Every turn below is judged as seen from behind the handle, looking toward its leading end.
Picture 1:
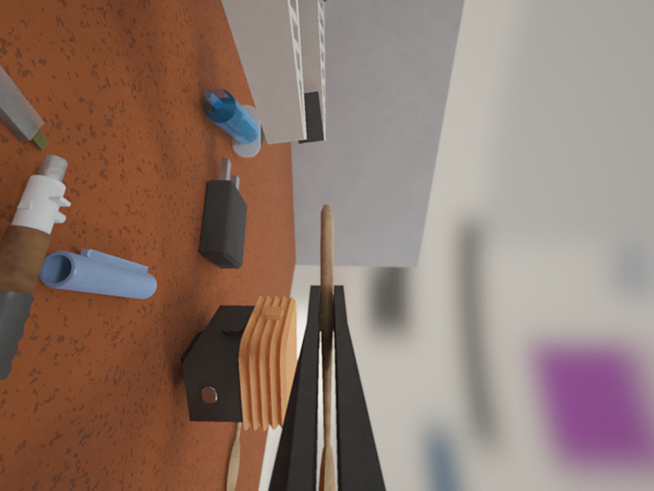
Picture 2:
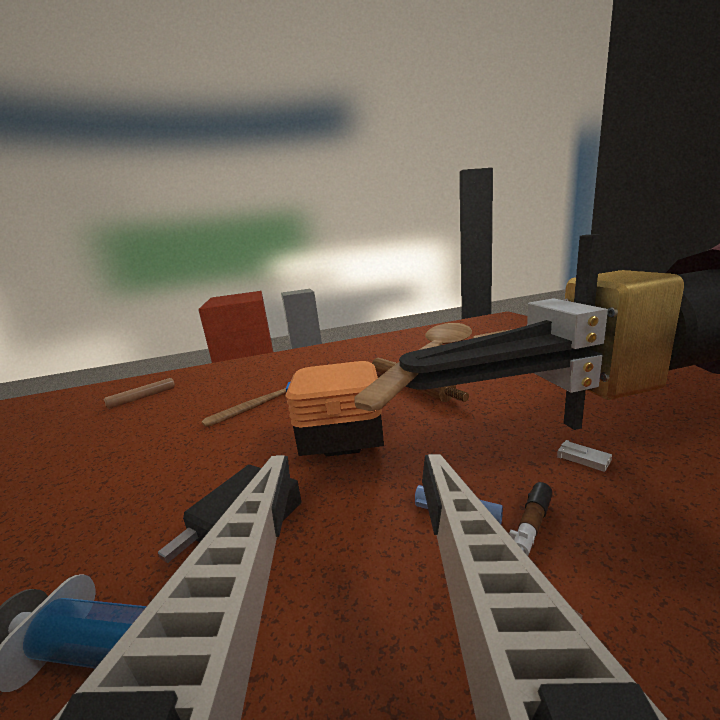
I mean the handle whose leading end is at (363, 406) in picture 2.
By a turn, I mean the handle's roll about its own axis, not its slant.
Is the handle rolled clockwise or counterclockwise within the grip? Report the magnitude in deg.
Counterclockwise, 4°

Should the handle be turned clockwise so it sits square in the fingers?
Yes
